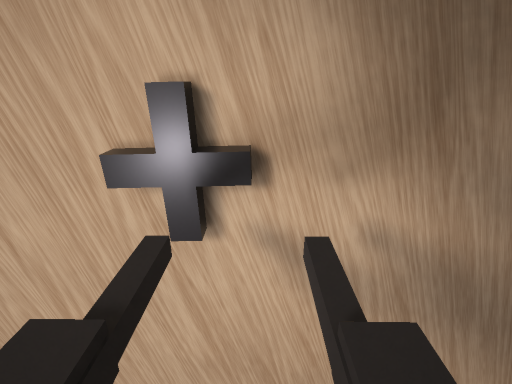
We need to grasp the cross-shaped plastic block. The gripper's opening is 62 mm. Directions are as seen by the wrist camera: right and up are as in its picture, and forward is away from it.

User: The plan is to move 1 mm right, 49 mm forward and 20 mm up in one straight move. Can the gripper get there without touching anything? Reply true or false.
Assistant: false
